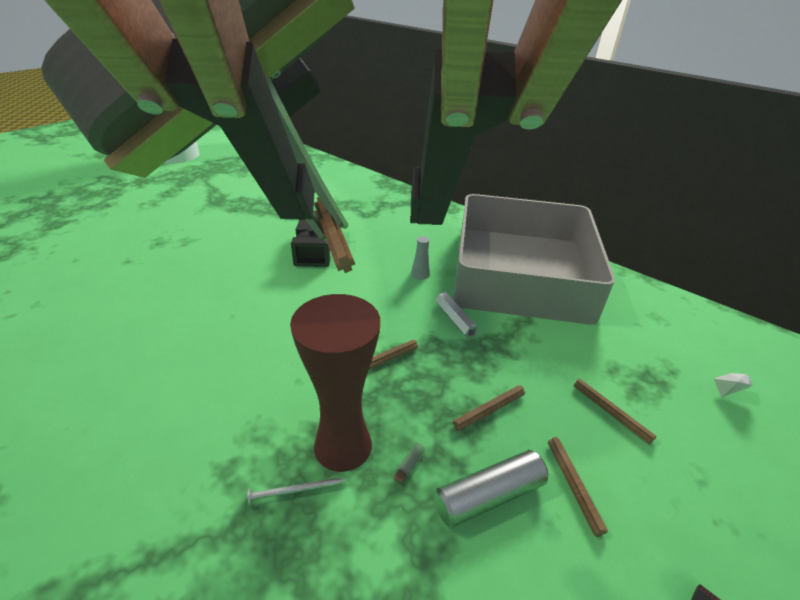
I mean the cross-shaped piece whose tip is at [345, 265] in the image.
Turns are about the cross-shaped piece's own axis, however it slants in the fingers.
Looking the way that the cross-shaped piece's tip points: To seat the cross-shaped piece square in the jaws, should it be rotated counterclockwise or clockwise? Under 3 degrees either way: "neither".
clockwise
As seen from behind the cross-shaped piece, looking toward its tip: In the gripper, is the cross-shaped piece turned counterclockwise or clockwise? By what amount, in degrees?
16 degrees counterclockwise
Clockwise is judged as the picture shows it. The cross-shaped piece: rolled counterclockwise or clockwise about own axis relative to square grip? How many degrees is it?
16 degrees clockwise
